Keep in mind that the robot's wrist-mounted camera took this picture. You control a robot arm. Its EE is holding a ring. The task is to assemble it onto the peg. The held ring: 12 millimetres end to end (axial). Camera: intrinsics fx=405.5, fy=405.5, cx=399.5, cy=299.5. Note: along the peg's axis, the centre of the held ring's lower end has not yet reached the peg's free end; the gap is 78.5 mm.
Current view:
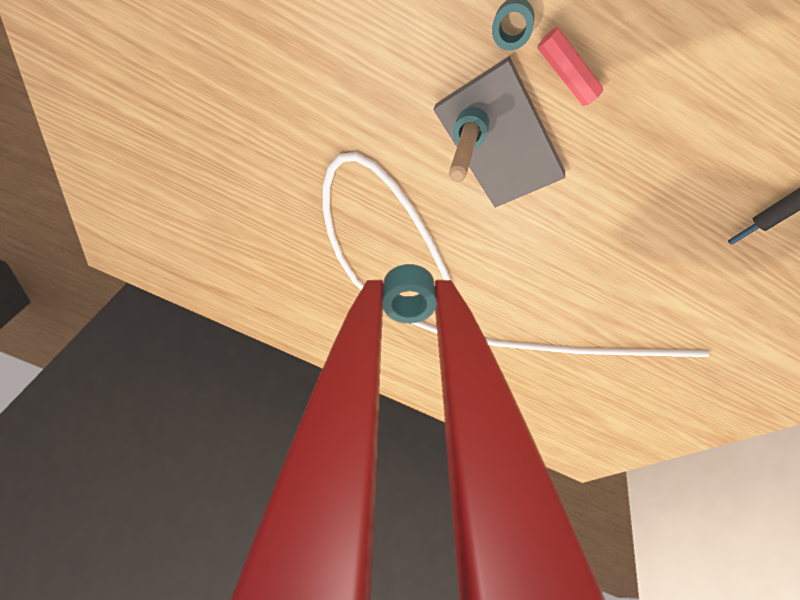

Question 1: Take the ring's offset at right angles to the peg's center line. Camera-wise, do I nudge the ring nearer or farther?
nearer
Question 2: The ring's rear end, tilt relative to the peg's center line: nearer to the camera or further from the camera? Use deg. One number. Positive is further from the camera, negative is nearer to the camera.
-8.9
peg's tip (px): x=457, y=175
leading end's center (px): x=408, y=283
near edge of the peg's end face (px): x=458, y=170
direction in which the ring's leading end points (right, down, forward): [0.00, -0.68, 0.73]
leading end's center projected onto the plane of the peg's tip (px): x=445, y=176
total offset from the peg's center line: 6 mm
